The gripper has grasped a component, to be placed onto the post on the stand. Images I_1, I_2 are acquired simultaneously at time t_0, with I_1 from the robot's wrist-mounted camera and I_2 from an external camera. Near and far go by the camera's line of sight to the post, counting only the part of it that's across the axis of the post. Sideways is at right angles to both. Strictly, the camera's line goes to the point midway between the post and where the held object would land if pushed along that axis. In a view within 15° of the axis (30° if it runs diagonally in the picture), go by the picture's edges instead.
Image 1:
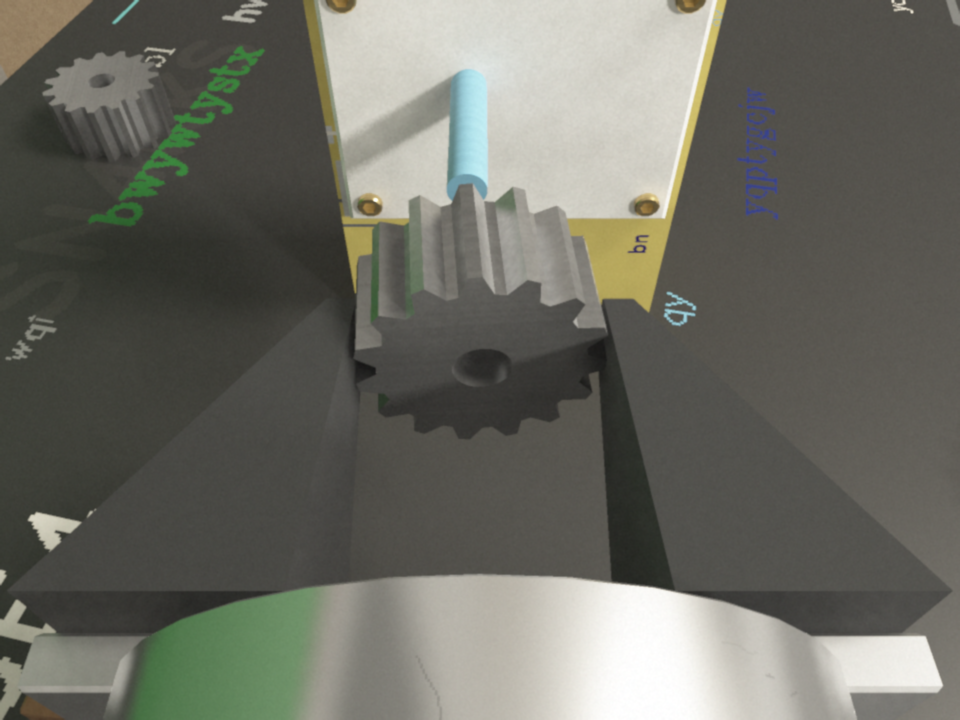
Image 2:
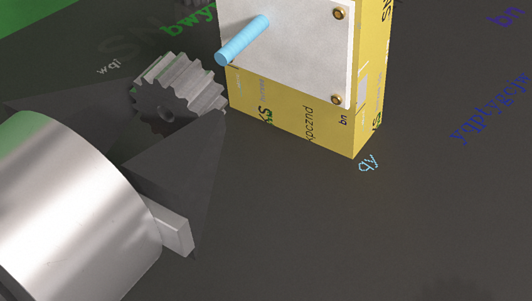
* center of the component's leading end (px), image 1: (473, 276)
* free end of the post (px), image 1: (467, 190)
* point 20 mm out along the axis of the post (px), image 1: (465, 269)
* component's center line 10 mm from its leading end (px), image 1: (478, 323)
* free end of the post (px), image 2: (220, 59)
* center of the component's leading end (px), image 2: (191, 87)
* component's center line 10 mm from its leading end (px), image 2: (177, 101)
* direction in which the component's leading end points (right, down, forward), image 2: [0.50, -0.65, 0.58]
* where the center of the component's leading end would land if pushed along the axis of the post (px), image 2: (222, 58)
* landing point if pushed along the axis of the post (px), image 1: (474, 187)
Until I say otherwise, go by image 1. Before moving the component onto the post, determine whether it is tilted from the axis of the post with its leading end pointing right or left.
left
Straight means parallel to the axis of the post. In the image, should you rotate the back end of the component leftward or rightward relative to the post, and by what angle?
Leftward, 4°
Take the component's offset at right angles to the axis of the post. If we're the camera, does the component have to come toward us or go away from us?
away from us
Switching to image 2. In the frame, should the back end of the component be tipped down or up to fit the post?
up
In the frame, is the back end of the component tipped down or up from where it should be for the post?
down
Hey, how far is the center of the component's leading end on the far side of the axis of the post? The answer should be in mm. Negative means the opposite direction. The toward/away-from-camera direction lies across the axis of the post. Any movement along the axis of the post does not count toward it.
-1
